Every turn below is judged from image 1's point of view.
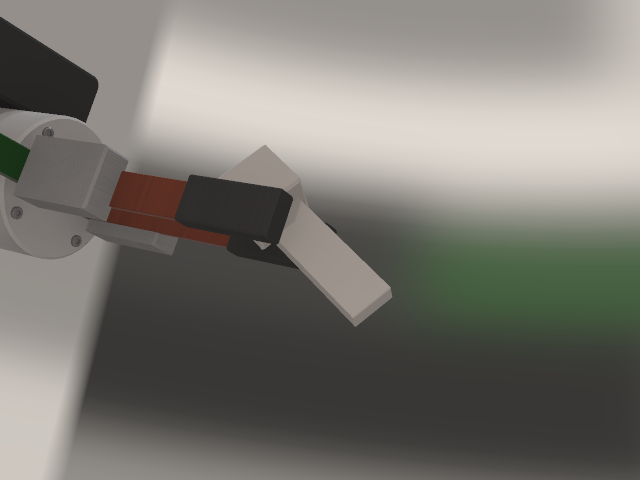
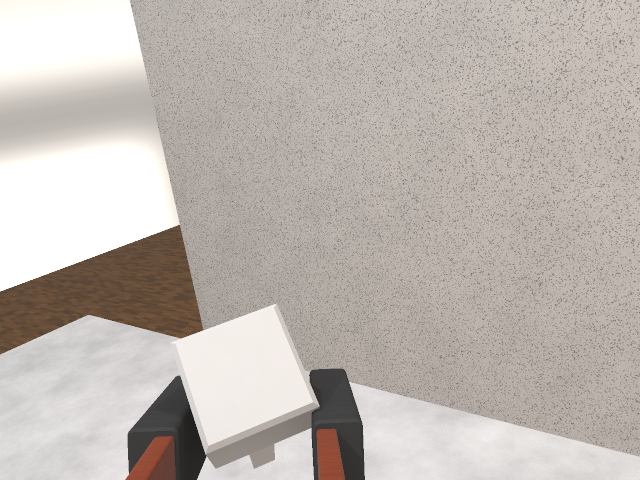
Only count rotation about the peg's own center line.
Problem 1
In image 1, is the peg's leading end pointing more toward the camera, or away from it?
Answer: toward
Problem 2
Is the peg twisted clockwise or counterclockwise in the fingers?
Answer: clockwise
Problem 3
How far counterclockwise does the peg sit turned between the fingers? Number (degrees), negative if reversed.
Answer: -20
